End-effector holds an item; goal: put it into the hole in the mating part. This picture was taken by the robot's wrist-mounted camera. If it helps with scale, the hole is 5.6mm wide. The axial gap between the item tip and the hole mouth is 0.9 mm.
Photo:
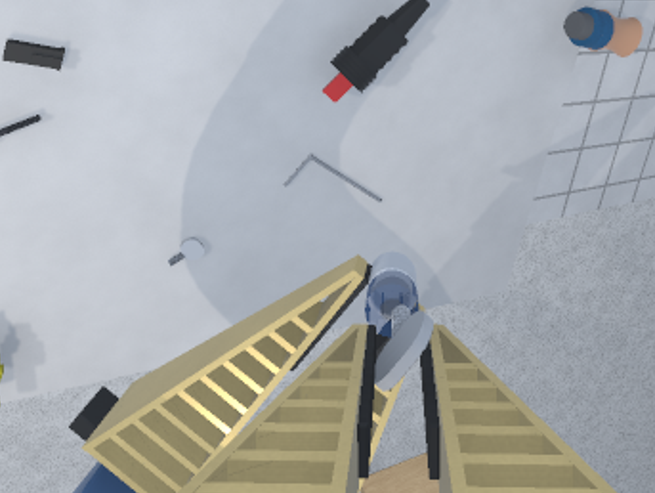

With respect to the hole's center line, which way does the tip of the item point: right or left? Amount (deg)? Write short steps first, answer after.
Tip at (401,313)
20 mm back along its center line: (402,357)
If it were straight, that would be at (402,357)
The difference has a component of 0.4 px right
At about 4.58 px/mm, that's 0.4 / 4.58 = 0.1 mm
Its back end leans asin(0.1 / 20) = 0° that way
Answer: 0 degrees
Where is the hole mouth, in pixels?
(392,310)
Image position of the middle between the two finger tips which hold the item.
(398,344)
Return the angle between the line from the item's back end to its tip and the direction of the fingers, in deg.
0 degrees
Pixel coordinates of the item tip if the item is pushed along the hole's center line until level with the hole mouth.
(401,312)
